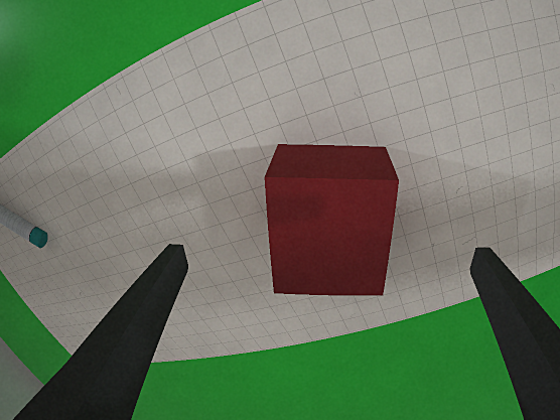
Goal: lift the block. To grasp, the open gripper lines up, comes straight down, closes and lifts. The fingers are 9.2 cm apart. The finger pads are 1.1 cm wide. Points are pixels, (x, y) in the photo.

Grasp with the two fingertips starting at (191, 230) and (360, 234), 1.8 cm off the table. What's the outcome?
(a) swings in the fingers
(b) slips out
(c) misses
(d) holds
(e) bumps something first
e
